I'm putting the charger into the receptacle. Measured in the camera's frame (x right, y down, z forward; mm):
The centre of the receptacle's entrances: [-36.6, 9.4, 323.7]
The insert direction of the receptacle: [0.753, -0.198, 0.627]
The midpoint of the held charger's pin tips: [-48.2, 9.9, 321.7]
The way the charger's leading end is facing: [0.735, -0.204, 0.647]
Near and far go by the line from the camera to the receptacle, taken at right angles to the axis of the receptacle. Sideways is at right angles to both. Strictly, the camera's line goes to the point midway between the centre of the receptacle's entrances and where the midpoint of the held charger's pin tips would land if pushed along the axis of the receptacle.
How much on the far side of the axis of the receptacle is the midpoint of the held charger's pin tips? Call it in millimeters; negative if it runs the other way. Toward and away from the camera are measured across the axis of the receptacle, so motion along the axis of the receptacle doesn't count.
5.6
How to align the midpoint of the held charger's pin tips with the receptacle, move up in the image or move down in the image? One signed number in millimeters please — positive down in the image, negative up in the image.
2.4
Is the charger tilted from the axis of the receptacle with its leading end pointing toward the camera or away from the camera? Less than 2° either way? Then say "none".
none
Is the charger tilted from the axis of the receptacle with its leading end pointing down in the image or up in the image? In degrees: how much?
Up, 1°
